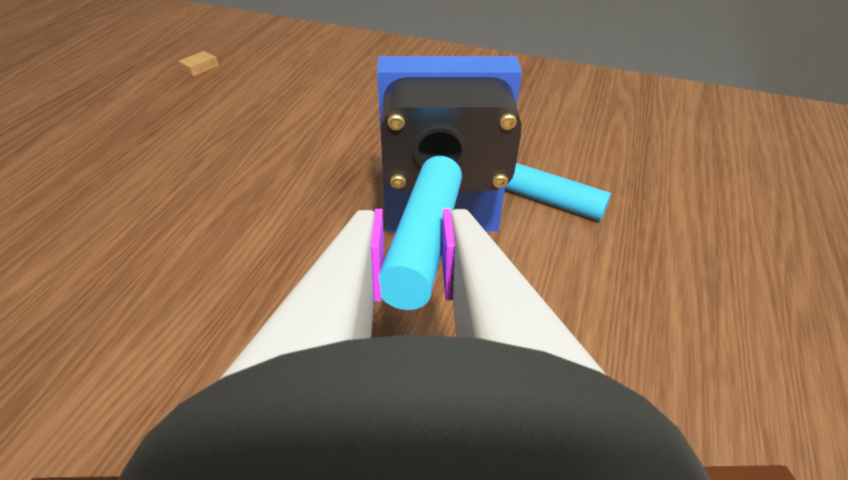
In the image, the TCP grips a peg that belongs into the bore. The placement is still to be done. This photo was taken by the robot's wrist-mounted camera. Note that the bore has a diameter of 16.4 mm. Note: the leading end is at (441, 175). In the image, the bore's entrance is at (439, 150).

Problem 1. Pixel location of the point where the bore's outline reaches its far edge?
(441, 168)

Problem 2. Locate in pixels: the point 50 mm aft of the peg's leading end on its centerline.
(413, 259)

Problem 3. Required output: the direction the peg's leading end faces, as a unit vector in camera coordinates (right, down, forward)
[0.18, -0.57, 0.80]

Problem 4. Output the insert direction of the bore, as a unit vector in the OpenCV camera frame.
[-0.02, -0.70, 0.71]

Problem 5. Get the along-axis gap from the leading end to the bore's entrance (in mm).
12.9 mm

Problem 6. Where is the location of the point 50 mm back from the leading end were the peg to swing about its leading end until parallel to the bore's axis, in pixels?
(448, 282)

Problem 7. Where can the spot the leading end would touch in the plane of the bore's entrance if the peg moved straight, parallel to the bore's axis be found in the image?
(439, 153)

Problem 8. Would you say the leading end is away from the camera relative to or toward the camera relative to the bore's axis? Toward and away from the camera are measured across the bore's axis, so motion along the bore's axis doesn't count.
Away

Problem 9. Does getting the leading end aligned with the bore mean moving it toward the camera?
Yes

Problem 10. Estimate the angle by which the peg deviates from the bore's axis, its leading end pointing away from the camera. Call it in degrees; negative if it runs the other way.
10

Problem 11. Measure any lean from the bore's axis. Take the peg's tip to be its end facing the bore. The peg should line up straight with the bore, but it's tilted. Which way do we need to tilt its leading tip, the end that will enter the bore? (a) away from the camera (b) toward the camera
b

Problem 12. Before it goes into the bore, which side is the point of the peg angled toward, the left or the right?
It's angled toward the right.

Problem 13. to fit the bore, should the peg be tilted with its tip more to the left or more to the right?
left

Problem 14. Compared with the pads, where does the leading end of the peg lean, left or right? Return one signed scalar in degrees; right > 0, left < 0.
12

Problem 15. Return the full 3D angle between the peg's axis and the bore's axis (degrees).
15°
